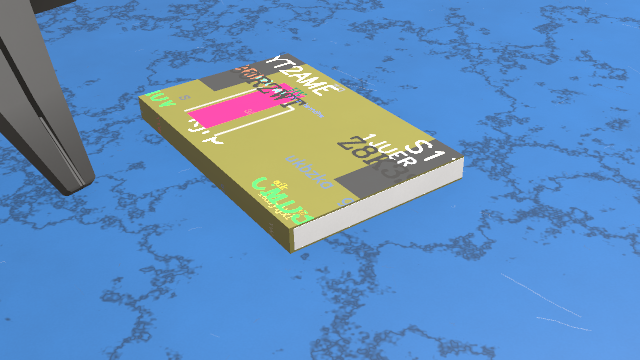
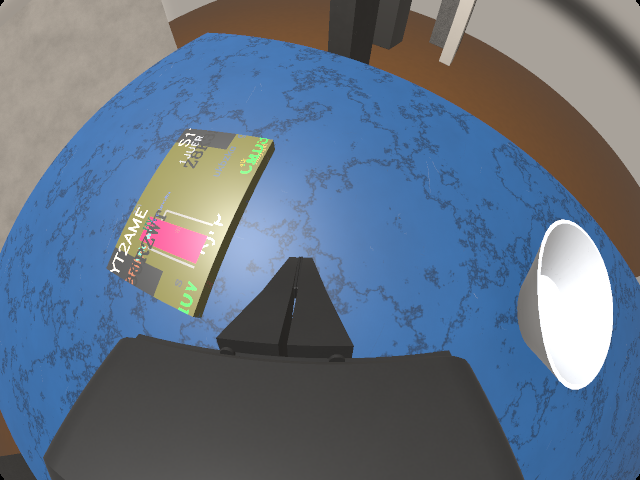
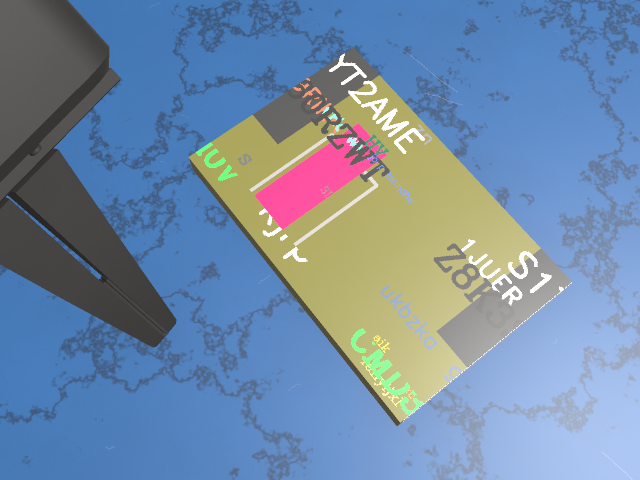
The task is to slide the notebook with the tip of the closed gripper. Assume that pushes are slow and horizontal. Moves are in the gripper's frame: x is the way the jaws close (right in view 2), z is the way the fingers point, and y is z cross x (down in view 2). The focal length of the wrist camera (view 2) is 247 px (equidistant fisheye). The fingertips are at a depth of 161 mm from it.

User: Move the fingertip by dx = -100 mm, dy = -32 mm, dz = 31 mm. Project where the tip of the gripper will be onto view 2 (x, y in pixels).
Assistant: [181, 202]

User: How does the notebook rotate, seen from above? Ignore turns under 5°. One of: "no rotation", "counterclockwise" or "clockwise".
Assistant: no rotation

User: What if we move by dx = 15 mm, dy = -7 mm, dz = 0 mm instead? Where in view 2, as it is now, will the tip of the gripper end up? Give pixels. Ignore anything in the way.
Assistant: [323, 252]

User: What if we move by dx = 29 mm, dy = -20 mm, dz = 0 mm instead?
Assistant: [346, 234]

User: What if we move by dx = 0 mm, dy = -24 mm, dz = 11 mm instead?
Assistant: [302, 220]

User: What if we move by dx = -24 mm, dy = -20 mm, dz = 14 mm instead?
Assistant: [267, 224]
